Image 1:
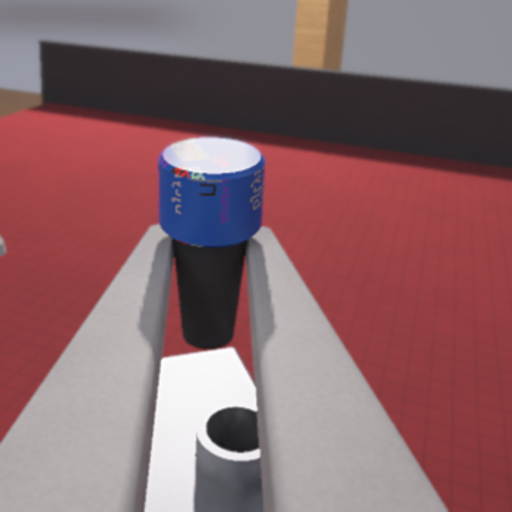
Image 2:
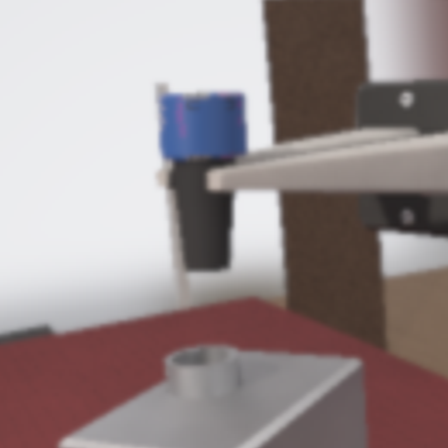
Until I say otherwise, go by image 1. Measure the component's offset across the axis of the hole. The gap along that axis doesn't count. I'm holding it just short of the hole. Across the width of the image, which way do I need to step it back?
To the right.

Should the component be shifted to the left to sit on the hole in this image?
No

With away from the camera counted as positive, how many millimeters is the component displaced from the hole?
1.4 mm

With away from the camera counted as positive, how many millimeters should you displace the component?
-1.4 mm

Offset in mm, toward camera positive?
-1.4 mm

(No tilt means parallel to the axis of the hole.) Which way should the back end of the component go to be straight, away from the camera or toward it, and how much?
Away from the camera, 4 degrees.

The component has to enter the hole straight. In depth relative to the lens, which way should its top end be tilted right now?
Away from the lens

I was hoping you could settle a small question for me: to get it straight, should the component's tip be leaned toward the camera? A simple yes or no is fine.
Yes
